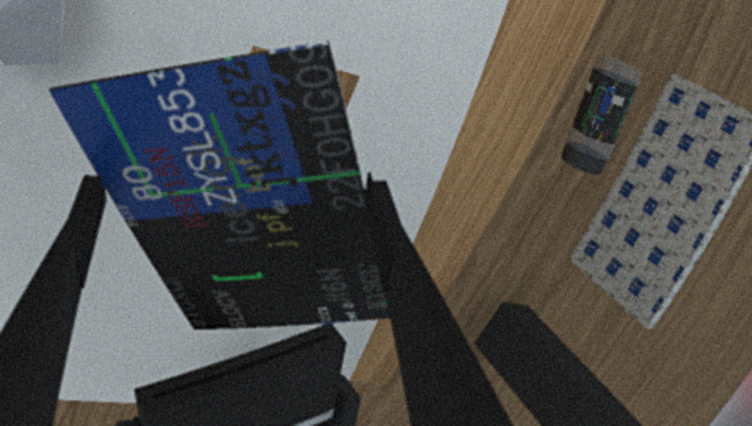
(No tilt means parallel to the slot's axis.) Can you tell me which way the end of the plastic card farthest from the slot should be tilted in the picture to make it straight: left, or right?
Right
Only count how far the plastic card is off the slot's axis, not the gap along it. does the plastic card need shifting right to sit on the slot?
no
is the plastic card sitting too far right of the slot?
yes
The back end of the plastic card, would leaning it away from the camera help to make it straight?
Yes
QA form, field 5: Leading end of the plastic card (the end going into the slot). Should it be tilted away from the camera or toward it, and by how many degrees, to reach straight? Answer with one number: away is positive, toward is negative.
-10°
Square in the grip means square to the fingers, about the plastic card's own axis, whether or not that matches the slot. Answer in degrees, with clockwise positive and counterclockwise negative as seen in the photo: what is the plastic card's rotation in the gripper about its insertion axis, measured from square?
+7°
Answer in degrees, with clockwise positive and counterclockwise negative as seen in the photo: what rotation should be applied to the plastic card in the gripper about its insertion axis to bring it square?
-7°
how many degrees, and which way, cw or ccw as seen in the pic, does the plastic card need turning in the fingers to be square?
7° ccw
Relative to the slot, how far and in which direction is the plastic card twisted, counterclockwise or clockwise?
It's twisted 33° clockwise.
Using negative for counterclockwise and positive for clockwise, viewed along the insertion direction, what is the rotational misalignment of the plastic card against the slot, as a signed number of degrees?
+33°
